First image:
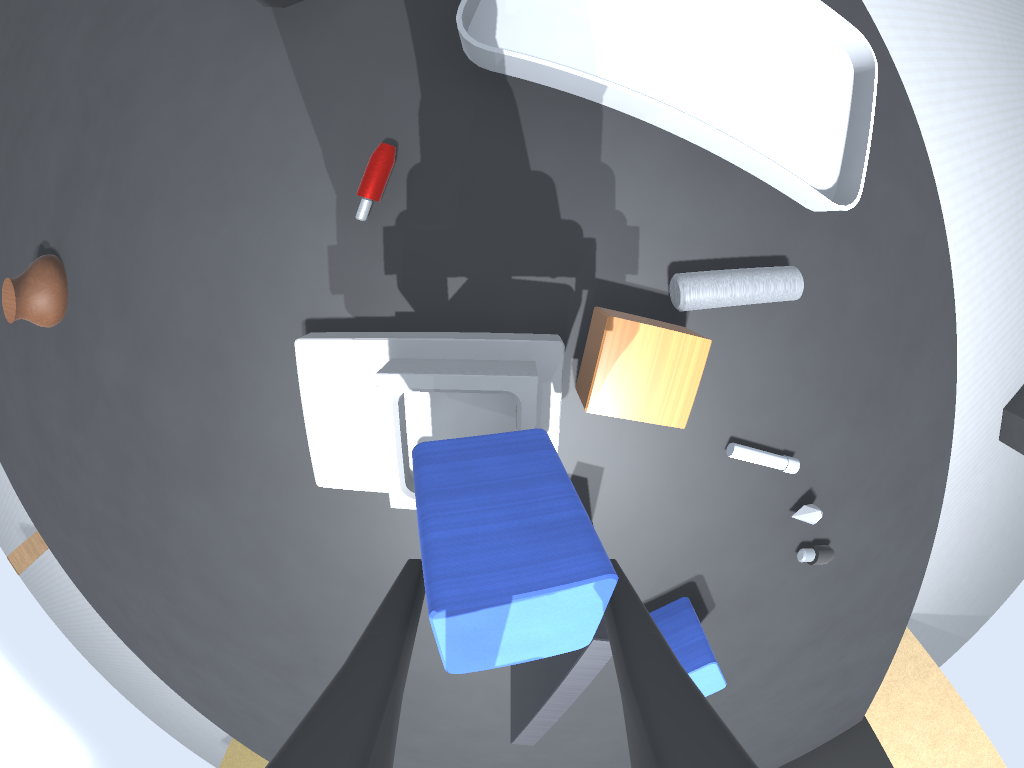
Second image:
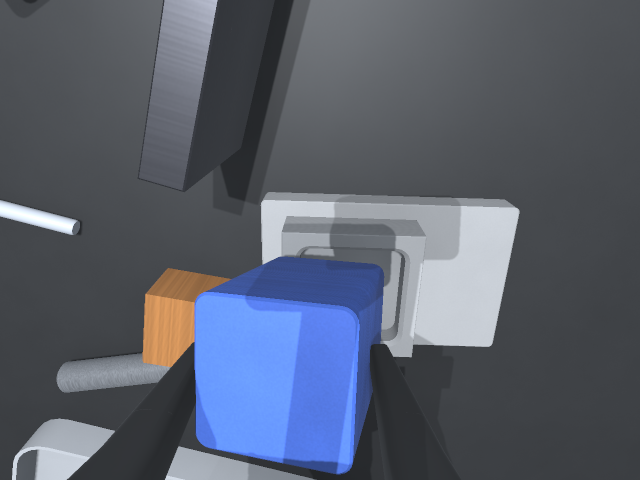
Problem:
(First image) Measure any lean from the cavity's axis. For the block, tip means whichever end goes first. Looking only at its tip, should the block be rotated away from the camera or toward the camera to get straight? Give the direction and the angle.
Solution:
Away from the camera, 11°
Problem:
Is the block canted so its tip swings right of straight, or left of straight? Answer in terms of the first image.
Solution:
Left
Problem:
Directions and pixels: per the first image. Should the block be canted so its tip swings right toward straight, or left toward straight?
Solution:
Right
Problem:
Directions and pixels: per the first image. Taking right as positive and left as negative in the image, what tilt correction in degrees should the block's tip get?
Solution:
16°
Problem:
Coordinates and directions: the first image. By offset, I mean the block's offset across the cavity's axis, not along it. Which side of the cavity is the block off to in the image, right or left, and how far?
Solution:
Right, 13 mm
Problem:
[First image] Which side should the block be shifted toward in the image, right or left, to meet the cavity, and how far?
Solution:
Left, 13 mm
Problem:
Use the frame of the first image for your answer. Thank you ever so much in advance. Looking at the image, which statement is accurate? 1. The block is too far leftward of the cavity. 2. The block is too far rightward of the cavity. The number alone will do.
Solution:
2
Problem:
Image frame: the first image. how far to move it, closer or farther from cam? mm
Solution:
closer, 1 mm
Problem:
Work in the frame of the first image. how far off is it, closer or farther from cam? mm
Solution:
farther, 1 mm
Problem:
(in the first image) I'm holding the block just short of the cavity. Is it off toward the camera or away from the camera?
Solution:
It's off away from the camera.
